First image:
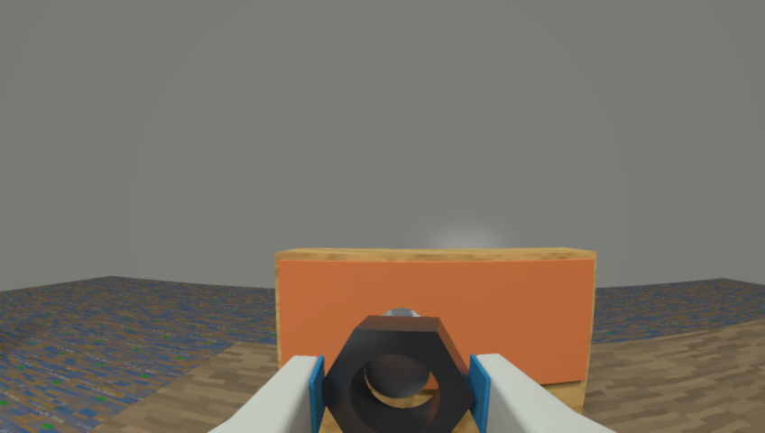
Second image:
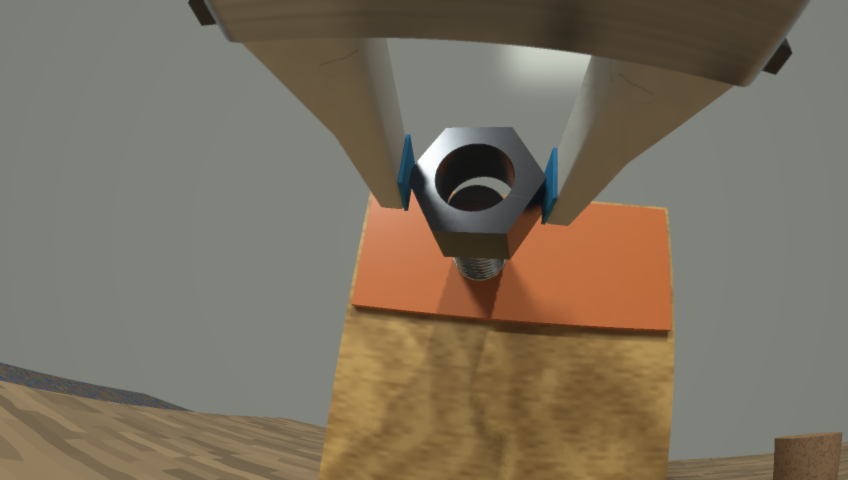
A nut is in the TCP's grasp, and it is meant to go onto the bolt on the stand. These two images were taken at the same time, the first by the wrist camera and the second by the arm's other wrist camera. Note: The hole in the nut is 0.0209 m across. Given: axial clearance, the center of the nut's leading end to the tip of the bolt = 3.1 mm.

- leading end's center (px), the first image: x=402, y=373
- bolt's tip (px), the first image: x=397, y=369
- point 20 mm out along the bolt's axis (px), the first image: x=394, y=398
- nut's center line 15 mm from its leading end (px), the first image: x=395, y=393
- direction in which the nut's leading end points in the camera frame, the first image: [0.17, 0.06, 0.98]
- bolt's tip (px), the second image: x=476, y=211
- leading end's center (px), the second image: x=481, y=207
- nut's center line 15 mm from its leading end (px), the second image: x=475, y=180
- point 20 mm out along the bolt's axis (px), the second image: x=474, y=177
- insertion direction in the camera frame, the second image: [0.15, 0.38, 0.91]
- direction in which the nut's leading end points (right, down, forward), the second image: [0.23, 0.41, 0.88]
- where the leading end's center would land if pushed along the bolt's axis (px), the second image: x=482, y=212
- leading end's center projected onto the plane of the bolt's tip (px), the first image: x=402, y=369

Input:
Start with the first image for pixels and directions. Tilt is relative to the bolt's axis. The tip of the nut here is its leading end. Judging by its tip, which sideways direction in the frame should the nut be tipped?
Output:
Left

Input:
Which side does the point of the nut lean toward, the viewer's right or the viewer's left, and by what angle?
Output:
The viewer's right, 5°
